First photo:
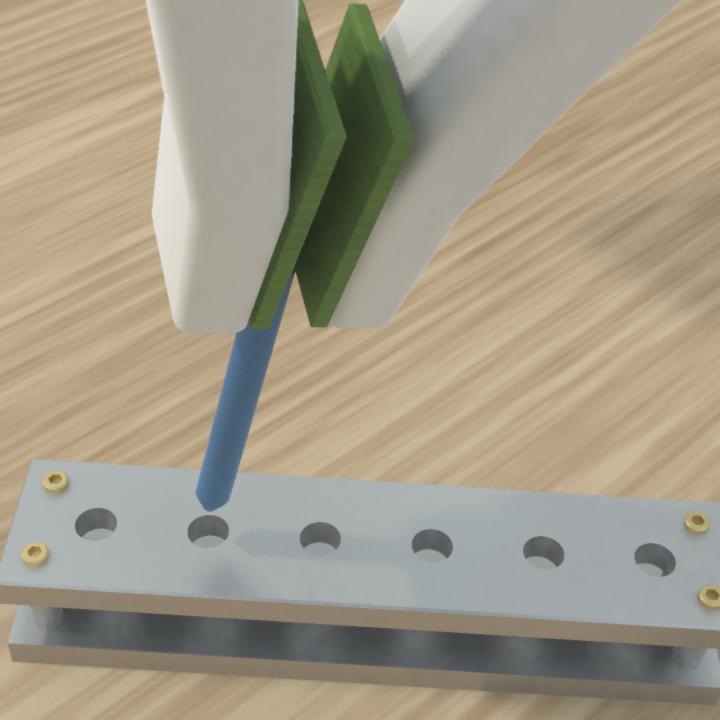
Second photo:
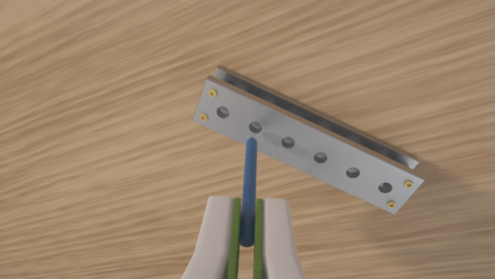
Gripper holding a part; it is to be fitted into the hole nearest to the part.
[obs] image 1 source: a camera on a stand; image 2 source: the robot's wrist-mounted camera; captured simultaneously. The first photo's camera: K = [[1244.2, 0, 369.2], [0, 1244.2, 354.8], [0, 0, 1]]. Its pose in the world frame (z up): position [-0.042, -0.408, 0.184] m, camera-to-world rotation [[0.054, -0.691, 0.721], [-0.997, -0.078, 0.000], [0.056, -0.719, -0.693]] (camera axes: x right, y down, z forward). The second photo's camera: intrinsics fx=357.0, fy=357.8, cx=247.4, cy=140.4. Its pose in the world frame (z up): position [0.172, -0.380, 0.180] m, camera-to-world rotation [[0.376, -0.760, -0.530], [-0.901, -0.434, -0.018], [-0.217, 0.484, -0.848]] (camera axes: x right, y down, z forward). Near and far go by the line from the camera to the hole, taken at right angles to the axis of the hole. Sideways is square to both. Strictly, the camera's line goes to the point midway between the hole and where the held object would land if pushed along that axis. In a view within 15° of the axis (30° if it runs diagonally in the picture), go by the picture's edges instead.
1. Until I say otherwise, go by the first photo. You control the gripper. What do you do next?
Tilt the part's rear end 11° left and 3° away from the camera, pivoting on its tip. Shift the part 1.8 mm away from the camera. Then slide it straight in.
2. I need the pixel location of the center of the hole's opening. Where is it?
(208, 531)
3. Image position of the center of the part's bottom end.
(209, 505)
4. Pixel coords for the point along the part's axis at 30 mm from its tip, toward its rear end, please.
(244, 377)
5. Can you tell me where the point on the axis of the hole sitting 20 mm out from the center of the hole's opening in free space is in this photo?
(203, 449)
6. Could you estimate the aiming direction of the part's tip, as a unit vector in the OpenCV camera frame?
[-0.25, 0.68, 0.69]
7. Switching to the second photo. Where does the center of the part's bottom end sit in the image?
(252, 139)
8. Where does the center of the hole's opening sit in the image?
(255, 127)
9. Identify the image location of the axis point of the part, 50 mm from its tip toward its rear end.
(248, 214)
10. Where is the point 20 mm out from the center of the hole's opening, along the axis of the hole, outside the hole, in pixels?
(246, 147)
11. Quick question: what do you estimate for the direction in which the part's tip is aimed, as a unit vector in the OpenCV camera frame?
[0.04, -0.57, 0.82]
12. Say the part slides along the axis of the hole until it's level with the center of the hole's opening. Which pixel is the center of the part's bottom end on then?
(255, 130)
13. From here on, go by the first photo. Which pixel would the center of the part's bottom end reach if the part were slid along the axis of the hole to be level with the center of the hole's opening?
(211, 540)
